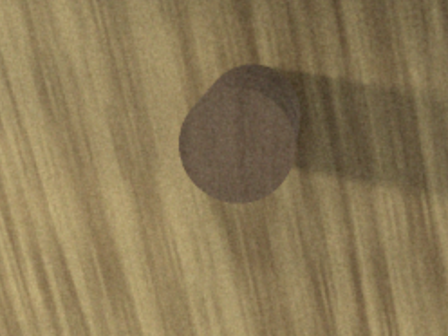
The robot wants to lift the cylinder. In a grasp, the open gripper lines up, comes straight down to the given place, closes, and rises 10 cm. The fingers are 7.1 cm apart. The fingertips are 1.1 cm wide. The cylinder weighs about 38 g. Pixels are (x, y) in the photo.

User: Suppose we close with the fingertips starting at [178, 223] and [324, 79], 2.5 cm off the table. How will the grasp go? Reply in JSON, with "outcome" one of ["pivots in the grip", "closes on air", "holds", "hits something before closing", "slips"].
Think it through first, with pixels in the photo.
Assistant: Way in: clear.
The fingers overlap it by 4.5 cm from their tips.
Width at the pads: 3.3 cm
Once gripped, the pads press on it about 10° from head-on.
Weight: about 38 g
Center of mass: [245, 127], 0.8 cm horizontally from the middle of where it's gripped
The pads can hold that.
Answer: {"outcome": "holds"}
